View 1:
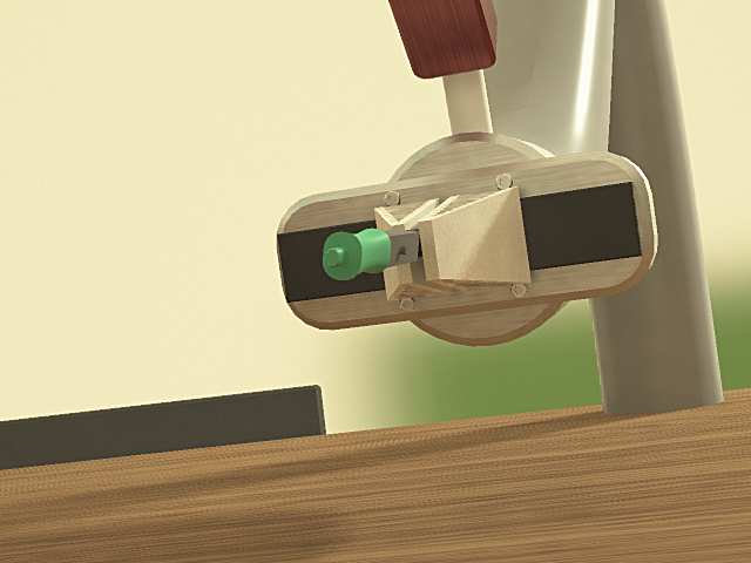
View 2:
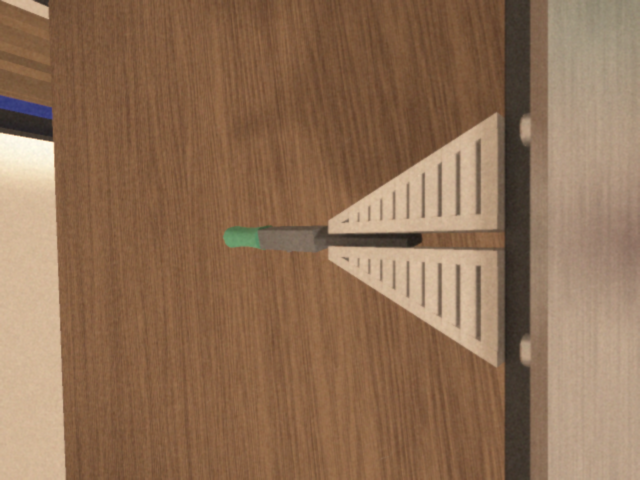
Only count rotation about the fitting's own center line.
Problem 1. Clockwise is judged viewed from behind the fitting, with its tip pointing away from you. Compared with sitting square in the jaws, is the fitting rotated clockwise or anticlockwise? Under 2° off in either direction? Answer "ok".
anticlockwise
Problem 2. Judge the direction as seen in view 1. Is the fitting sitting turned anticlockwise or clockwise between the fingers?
clockwise
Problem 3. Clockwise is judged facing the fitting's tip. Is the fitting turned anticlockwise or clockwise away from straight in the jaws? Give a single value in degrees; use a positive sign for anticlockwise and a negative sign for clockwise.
-13.5
